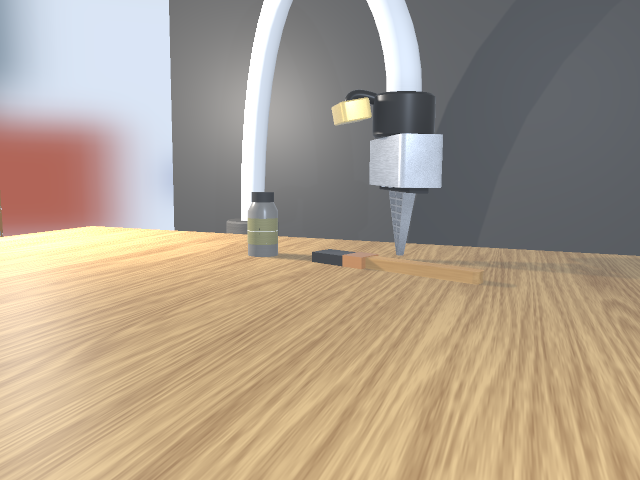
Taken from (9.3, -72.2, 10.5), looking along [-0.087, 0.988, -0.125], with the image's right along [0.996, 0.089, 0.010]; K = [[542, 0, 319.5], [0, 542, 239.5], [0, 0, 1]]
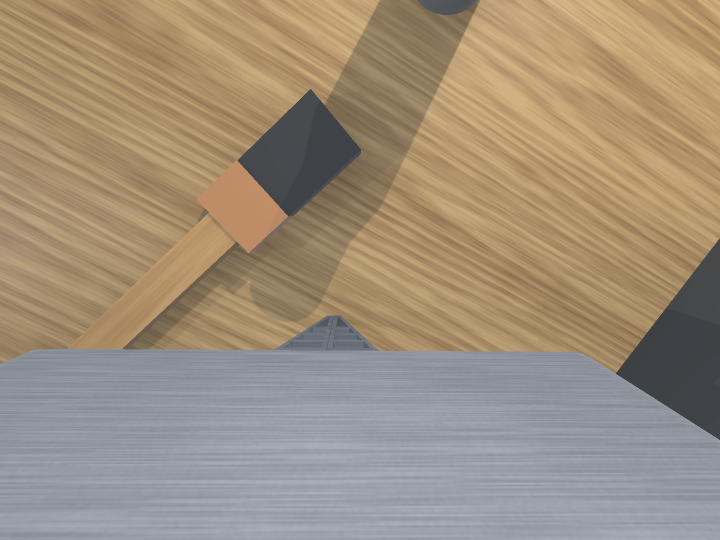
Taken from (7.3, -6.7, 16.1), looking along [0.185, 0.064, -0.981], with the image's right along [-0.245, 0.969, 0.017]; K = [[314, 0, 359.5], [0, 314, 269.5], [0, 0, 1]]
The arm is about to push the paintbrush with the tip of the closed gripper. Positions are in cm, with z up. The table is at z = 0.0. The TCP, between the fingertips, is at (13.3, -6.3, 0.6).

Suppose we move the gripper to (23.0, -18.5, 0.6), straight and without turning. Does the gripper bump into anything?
No.

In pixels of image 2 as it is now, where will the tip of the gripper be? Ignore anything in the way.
(79, 433)

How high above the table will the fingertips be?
0.6 cm

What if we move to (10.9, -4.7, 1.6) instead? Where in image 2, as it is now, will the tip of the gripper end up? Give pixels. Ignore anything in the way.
(376, 291)

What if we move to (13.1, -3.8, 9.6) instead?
(411, 472)
